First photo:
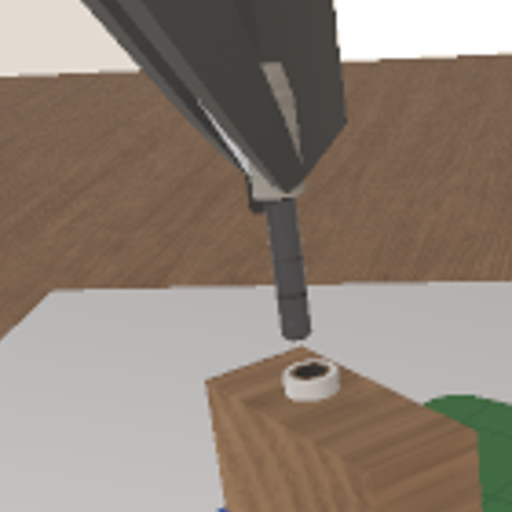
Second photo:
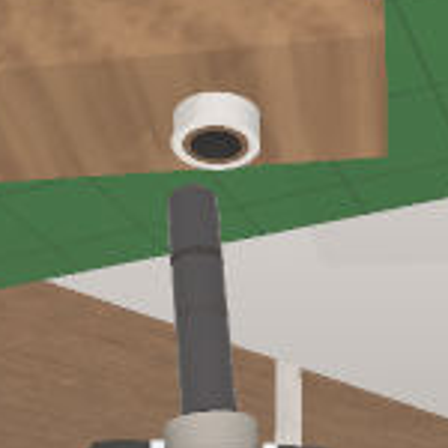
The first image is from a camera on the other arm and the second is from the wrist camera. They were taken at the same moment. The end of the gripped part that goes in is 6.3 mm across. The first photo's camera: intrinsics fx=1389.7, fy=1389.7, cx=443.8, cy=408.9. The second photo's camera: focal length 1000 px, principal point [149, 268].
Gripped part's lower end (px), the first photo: [297, 338]
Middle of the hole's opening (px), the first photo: [310, 371]
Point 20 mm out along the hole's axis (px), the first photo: [299, 283]
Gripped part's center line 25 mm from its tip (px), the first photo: [282, 219]
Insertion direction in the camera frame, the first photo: [0.07, 0.90, 0.43]
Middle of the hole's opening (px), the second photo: [215, 145]
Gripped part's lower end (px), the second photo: [191, 192]
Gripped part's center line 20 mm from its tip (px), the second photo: [203, 342]
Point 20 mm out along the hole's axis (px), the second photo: [210, 280]
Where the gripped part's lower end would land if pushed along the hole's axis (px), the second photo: [194, 131]
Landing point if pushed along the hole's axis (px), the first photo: [302, 379]
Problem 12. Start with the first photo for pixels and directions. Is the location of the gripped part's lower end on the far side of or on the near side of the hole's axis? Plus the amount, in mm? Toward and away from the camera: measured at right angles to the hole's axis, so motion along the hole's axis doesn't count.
3.7 mm to the near side
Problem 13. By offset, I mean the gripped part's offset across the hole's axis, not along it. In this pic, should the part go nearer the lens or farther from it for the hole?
Farther
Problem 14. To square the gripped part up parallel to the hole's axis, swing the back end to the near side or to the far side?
Near side
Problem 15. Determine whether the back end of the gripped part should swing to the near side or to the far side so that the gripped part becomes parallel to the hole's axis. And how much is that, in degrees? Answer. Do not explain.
7° to the near side
